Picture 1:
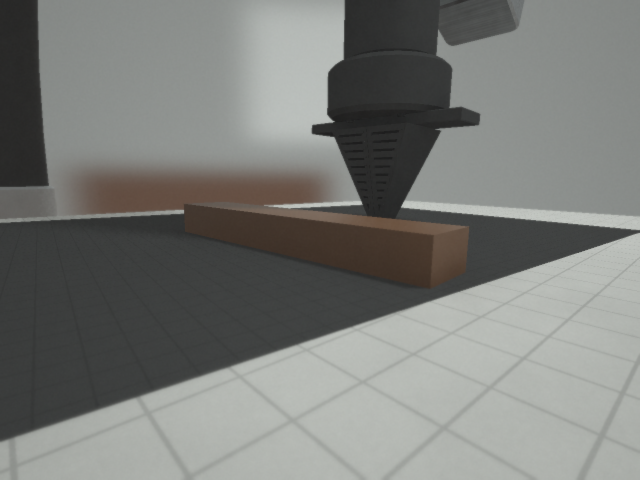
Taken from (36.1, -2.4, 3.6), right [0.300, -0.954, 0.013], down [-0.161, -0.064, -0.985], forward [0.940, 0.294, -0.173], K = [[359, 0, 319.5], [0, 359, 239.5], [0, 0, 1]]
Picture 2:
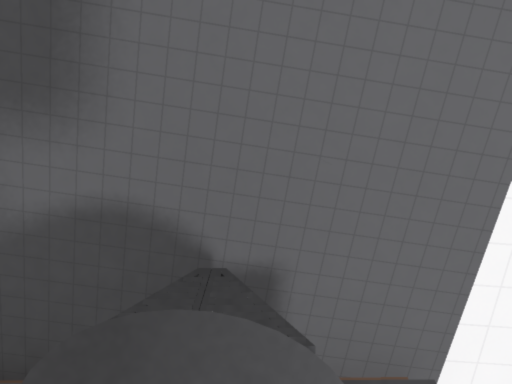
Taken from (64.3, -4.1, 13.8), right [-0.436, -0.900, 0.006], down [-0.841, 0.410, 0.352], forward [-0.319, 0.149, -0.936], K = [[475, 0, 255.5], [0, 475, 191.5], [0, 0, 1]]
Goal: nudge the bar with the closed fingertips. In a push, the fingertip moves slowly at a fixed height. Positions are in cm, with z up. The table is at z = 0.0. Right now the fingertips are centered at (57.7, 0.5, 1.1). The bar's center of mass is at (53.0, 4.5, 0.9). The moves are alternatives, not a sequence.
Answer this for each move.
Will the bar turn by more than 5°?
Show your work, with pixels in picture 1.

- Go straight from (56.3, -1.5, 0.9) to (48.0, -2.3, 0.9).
Center of mass: (290, 229)
Path: (415, 227) to (426, 260)
Looking along the push, its line passes 6.3 cm left of the center of mass.
Pushing on the left turns it clockwise.
Answer: Yes

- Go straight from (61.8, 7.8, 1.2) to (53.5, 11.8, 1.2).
Center of mass: (290, 229)
Path: (293, 208) to (177, 216)
Looking along the push, its line passes 6.8 cm right of the center of mass.
Pushing on the right turns it counterclockwise.
Answer: Yes

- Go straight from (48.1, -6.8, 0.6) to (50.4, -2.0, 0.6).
Center of mass: (290, 229)
Path: (585, 284) to (418, 255)
Looking along the push, its line passes 0.4 cm right of the center of mass.
That leaves almost no lever to turn it.
Answer: No

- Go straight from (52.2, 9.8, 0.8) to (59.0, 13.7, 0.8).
Center of mass: (290, 229)
Path: (192, 228) to (206, 213)
Looking along the push, its line passes 5.0 cm left of the center of mass.
Pushing on the left turns it clockwise.
Answer: Yes

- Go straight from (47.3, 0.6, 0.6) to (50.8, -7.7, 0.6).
Center of mass: (290, 229)
Path: (334, 267) to (585, 265)
Looking along the push, its line passes 6.8 cm right of the center of mass.
Pushing on the right turns it counterclockwise.
Answer: Yes
